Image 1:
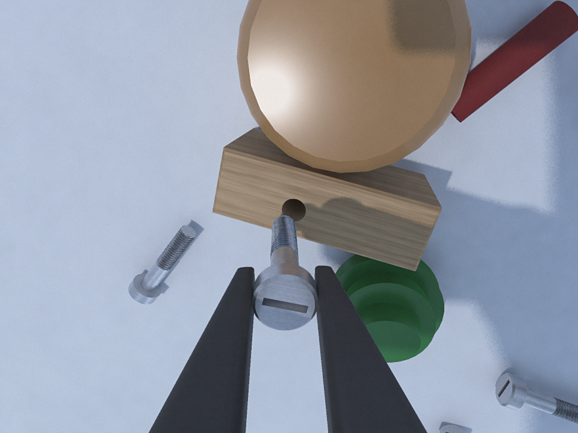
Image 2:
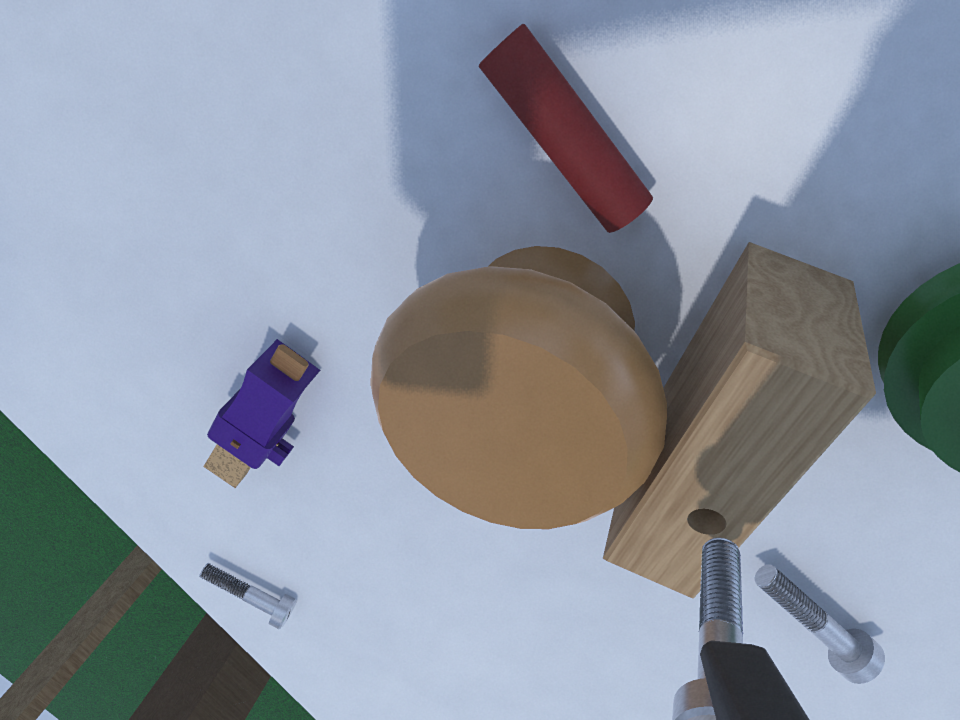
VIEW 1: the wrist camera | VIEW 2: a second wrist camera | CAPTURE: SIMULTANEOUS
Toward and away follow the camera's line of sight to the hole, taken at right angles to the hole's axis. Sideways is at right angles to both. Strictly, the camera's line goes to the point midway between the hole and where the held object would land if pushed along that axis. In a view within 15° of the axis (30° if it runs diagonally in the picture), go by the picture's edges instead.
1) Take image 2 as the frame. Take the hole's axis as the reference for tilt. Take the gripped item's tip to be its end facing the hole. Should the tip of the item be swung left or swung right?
It should be swung right.
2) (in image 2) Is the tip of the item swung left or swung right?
It's swung left.
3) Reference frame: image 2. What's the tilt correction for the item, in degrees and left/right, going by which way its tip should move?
2° right
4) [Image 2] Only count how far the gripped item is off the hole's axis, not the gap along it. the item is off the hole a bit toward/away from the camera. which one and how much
away, 3.1 mm
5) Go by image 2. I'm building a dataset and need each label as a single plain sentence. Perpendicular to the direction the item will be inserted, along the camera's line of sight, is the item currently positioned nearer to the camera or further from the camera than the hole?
It is positioned further from the camera.
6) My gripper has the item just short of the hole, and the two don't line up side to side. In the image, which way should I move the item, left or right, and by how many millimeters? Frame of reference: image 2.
Left, 3.4 mm
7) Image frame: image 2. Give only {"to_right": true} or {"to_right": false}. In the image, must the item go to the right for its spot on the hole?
{"to_right": false}
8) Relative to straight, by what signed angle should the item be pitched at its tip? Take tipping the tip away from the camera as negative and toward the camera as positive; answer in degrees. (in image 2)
+10°
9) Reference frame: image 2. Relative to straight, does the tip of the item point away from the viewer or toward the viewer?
away
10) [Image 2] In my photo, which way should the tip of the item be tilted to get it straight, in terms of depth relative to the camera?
Toward the camera
